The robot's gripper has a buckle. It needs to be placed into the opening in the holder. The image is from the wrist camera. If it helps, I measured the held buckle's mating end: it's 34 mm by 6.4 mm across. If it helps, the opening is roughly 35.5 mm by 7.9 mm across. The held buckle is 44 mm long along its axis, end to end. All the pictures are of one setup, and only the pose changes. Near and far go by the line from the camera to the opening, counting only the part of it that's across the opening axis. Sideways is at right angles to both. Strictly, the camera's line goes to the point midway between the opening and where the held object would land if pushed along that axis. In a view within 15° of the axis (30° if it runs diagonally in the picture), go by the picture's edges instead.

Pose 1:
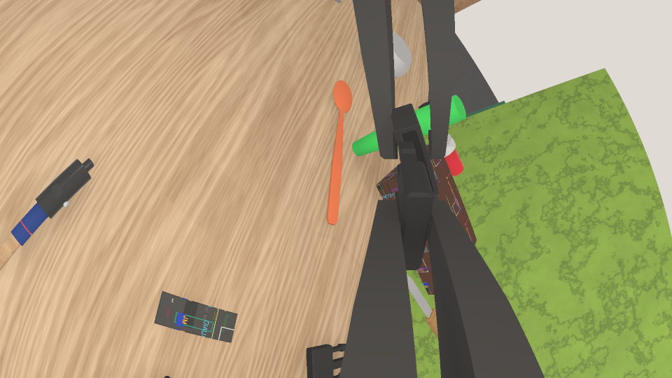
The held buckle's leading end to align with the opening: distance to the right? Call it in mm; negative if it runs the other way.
+7.3
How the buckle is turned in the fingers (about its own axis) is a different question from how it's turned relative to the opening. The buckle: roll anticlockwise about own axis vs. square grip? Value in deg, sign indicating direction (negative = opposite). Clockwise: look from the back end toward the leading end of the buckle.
0
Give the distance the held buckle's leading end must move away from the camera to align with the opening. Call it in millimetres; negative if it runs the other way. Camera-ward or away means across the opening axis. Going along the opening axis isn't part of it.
-1.2
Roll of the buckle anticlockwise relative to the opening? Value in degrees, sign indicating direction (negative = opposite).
-20
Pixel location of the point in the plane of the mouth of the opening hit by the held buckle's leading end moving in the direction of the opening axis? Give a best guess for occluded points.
(403, 170)

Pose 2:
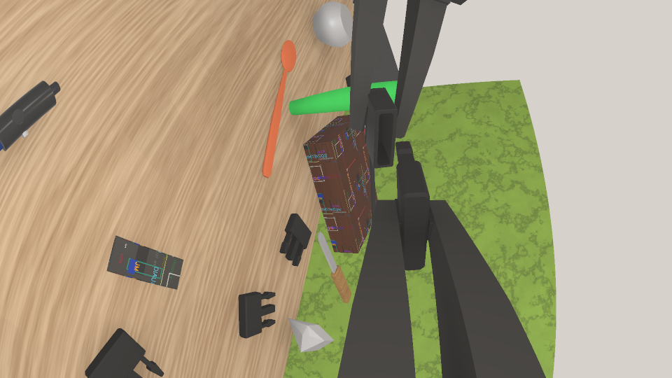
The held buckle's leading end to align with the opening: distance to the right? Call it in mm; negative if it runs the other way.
-2.9
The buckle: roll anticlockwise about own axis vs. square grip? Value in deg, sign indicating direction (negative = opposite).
+5
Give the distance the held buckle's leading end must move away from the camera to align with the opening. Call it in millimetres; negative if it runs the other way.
+5.7
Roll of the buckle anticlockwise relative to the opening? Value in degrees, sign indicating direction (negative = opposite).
+5
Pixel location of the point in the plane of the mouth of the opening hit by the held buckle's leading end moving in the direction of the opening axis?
(386, 131)

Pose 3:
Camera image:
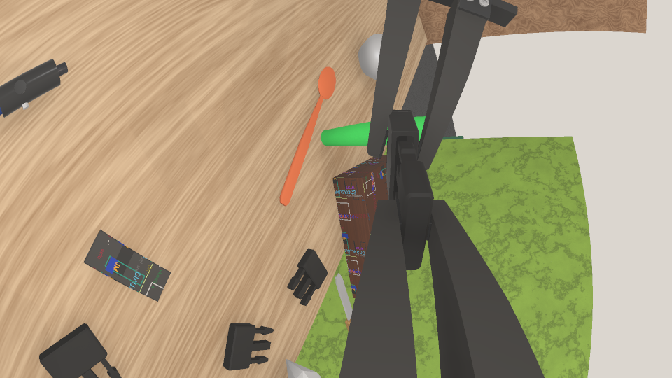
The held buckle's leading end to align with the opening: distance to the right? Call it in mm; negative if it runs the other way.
0.0
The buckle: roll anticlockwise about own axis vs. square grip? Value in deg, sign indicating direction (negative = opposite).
0
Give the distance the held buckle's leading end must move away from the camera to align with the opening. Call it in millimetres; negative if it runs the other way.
0.0
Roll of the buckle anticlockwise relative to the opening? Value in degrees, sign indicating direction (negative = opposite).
0
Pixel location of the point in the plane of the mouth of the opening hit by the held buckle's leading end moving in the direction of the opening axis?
(403, 170)

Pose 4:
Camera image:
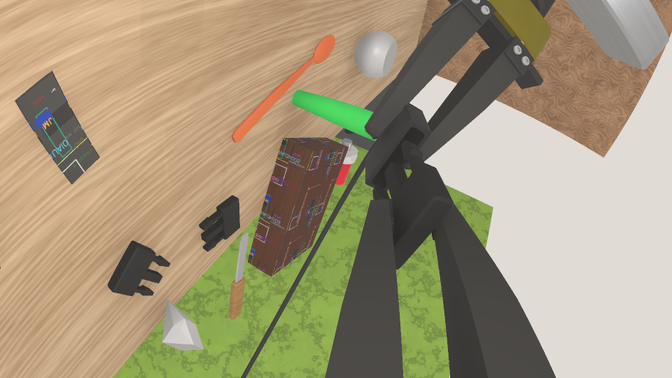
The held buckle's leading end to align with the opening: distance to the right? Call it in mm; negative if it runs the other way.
+2.4
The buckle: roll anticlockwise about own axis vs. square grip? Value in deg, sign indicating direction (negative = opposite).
-27
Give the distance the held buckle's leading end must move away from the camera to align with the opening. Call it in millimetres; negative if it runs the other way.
-2.5
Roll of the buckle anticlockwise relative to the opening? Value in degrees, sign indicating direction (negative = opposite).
+4
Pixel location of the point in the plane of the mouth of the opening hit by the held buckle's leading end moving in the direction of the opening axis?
(392, 164)

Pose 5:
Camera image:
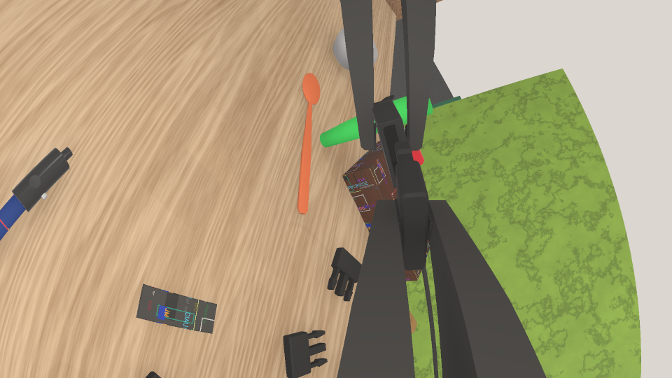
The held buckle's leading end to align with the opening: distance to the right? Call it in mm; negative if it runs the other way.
+0.1
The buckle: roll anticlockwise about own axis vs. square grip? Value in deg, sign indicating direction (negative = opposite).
+6
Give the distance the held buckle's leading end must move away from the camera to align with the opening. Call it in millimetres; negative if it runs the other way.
-0.1
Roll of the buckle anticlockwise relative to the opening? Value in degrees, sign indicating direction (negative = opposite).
-8
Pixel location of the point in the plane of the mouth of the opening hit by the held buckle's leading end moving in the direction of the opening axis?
(398, 156)

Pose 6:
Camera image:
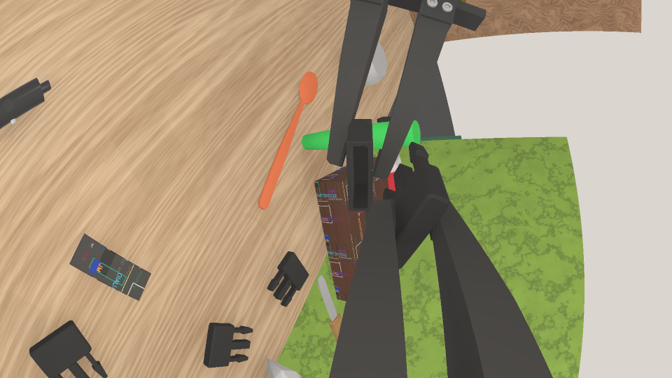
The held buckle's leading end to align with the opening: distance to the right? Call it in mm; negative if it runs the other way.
-20.2
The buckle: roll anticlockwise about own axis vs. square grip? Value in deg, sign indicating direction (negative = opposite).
-23
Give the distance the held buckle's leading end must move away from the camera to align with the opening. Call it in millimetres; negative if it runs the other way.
+3.5
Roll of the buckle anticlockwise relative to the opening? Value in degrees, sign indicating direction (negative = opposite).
-23
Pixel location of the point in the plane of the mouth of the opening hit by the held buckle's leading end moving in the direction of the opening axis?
(402, 170)

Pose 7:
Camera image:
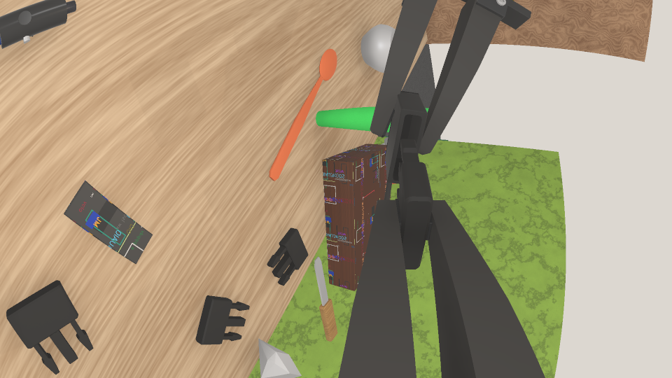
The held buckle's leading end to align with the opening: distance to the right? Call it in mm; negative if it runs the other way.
+2.1
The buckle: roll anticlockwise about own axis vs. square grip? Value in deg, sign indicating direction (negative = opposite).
0
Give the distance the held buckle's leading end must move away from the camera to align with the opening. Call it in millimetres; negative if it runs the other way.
-6.1
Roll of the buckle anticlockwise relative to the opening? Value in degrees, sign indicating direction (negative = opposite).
+7
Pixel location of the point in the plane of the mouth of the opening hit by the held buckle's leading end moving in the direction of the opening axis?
(404, 161)

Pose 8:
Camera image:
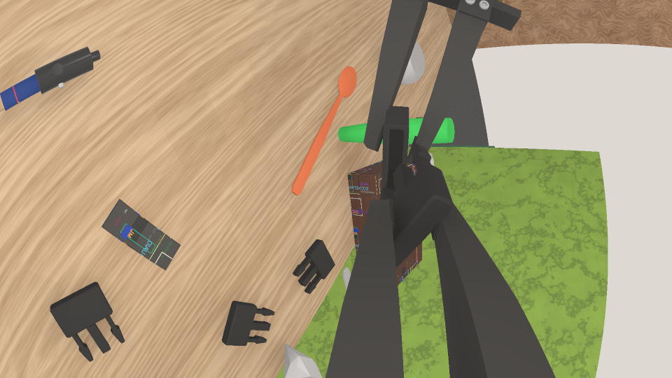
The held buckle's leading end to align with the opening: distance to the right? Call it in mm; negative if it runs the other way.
-4.0
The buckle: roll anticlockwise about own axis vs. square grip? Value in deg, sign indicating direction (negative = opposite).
-29
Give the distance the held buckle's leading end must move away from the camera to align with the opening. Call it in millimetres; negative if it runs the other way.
+1.0
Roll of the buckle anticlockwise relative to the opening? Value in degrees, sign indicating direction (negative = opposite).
-29
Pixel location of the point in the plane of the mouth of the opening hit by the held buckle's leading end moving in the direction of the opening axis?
(402, 161)
